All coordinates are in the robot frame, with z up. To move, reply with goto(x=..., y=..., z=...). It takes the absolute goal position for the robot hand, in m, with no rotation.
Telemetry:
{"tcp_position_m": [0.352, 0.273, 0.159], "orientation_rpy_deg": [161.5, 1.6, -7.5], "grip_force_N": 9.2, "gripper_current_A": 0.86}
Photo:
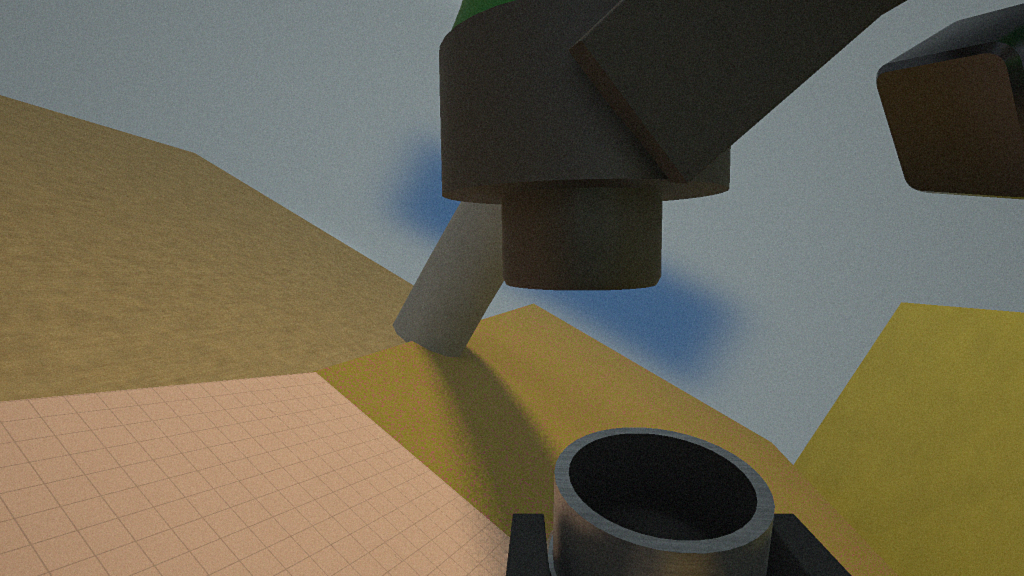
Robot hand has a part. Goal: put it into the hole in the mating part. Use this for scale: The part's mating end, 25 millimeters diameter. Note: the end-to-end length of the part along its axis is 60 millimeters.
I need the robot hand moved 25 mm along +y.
goto(x=0.352, y=0.298, z=0.159)
